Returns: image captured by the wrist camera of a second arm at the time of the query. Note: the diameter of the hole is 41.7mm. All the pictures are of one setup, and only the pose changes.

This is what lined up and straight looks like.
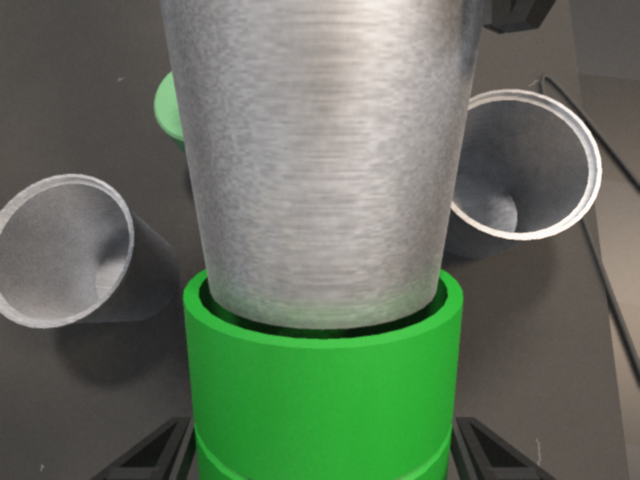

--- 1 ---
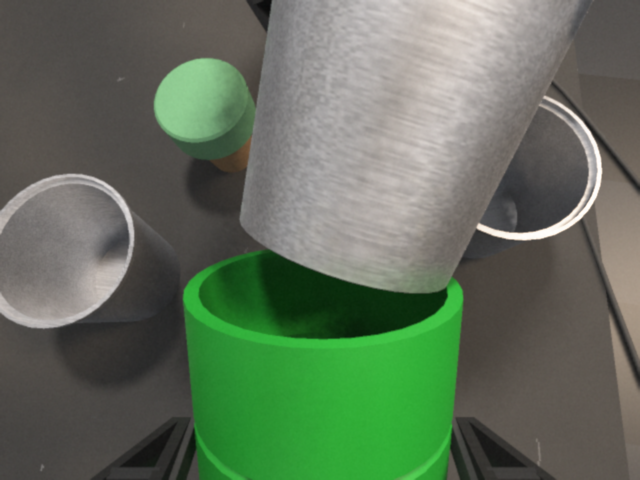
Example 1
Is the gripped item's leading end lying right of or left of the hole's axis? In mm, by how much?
right, 4 mm

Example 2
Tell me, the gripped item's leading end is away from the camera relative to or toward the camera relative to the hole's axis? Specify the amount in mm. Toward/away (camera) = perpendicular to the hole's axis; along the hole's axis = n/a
away, 4 mm

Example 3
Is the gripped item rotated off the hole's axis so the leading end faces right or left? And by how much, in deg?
left, 16 degrees
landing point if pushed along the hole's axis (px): [344, 273]
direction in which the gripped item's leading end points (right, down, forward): [-0.28, 0.93, 0.25]

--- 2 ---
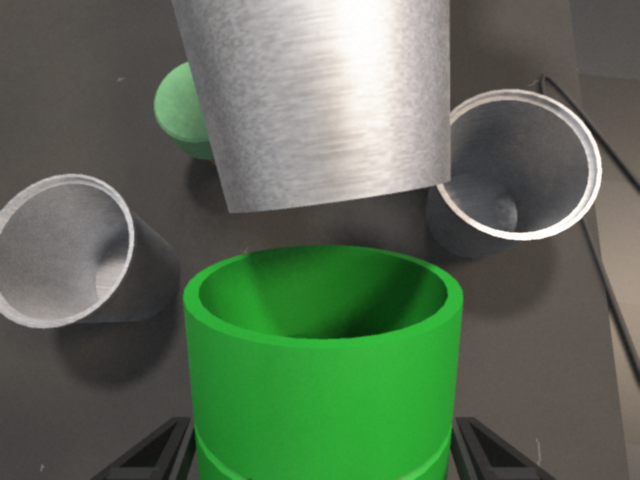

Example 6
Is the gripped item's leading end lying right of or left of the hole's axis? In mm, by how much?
right, 3 mm

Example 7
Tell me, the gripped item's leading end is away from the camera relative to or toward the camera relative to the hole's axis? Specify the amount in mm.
away, 5 mm

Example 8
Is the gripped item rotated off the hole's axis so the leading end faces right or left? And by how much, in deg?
right, 8 degrees

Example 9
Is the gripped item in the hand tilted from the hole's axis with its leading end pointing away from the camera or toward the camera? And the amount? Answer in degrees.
toward, 7 degrees
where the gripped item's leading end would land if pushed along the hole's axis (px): [337, 272]
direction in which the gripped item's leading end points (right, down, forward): [0.14, 0.98, 0.13]

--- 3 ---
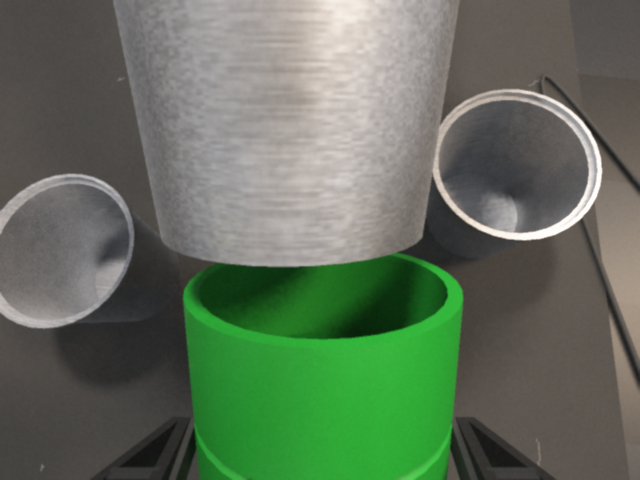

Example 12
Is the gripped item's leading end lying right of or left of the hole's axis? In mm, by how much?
left, 5 mm

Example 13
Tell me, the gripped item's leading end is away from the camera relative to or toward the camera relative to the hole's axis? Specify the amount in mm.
toward, 7 mm

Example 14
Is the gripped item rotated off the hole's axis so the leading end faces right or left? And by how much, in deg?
0 degrees

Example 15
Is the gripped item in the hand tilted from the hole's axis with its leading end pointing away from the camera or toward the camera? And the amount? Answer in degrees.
0 degrees
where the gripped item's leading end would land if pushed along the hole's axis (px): [295, 296]
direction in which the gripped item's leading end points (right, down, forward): [0.00, 0.97, 0.25]

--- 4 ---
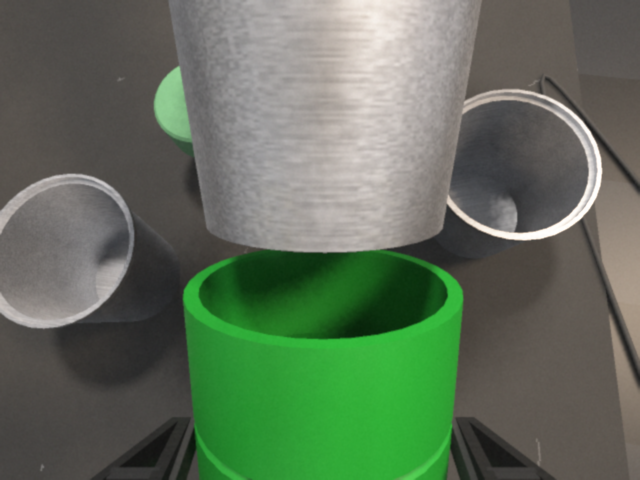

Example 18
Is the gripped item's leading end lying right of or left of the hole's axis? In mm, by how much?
0 mm

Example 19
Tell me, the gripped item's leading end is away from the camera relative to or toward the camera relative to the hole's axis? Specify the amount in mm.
0 mm

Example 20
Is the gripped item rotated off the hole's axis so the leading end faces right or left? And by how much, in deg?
0 degrees

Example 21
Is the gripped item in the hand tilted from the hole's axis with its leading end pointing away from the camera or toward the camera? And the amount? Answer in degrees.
0 degrees
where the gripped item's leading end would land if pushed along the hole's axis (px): [324, 281]
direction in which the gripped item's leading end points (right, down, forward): [0.00, 0.97, 0.26]

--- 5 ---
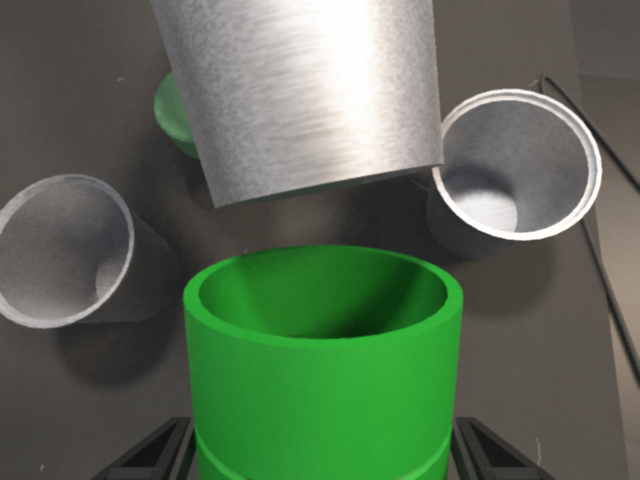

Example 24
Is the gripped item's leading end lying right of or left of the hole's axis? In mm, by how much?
right, 1 mm

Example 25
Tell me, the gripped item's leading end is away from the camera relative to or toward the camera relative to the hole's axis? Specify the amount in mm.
away, 2 mm

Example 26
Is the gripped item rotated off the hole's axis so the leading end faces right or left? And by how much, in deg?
right, 11 degrees

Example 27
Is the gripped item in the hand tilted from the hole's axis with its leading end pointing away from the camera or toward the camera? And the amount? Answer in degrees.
toward, 10 degrees
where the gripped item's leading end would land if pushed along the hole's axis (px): [328, 276]
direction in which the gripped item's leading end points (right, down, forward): [0.19, 0.98, 0.08]
